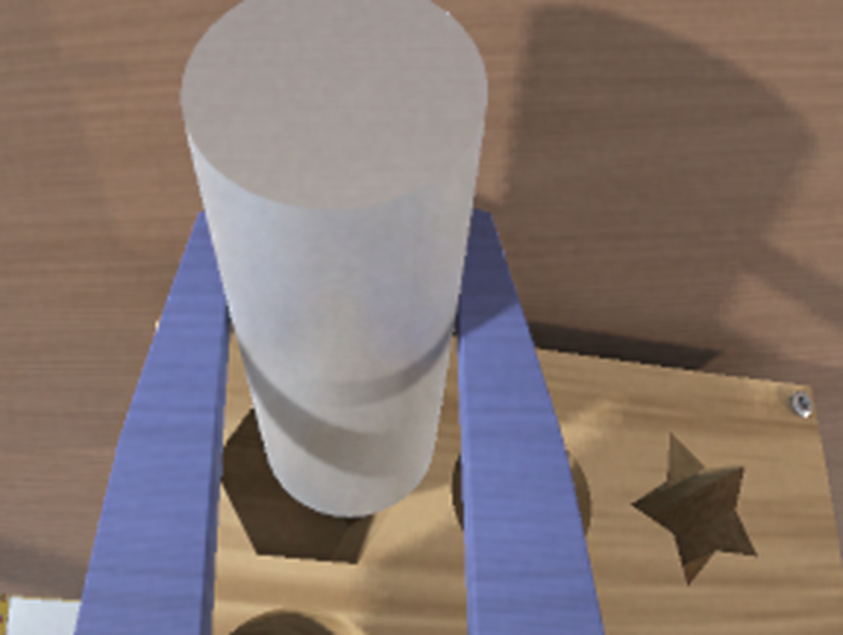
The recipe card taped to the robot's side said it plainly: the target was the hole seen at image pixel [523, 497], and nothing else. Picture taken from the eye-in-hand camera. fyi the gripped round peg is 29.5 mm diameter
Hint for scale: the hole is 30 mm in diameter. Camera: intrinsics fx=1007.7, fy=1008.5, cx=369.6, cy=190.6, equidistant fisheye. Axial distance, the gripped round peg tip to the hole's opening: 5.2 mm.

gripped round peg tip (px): [350, 435]
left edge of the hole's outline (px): [451, 490]
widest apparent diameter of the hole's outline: 156 px
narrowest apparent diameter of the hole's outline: 133 px
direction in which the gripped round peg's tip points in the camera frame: [0.00, 0.57, 0.82]
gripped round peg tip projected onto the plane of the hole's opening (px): [340, 445]
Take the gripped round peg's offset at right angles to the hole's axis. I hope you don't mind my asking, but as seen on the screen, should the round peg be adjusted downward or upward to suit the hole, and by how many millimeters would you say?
Downward, 6.5 mm
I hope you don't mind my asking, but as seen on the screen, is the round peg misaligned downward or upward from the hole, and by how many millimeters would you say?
Upward, 6.5 mm
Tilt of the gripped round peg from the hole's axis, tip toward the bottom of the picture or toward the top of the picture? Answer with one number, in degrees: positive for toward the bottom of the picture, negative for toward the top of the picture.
1
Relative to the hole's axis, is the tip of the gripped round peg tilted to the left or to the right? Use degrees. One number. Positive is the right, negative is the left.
20
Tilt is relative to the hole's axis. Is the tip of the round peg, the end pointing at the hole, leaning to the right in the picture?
Yes
